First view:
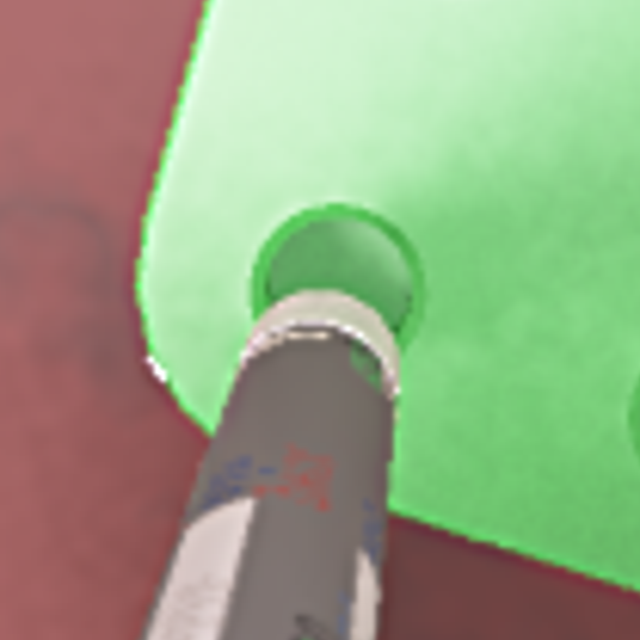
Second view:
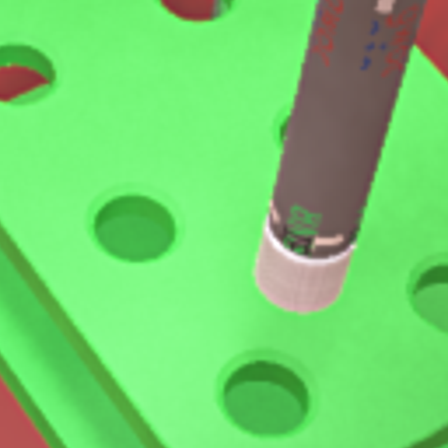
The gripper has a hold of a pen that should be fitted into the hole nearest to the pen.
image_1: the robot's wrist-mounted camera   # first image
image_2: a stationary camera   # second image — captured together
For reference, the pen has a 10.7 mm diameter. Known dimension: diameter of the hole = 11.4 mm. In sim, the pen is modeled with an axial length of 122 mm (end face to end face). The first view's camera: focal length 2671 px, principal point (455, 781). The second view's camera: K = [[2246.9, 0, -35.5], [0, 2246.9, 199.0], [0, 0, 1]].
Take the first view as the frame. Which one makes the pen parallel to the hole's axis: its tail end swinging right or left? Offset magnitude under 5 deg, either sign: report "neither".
neither

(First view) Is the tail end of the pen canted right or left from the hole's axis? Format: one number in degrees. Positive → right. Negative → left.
0
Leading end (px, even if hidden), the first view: (321, 366)
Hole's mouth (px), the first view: (338, 293)
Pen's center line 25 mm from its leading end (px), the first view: (302, 454)
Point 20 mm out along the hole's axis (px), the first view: (326, 344)
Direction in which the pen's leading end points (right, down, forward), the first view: [0.00, -0.35, 0.94]
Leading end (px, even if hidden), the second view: (297, 279)
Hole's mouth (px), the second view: (267, 393)
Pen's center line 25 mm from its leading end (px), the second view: (330, 154)
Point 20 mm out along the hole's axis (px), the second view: (289, 309)
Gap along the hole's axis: 26.6 mm
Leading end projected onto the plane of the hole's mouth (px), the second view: (268, 394)
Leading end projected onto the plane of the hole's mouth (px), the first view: (337, 296)

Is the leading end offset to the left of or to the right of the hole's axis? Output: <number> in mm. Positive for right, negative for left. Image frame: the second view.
0.2
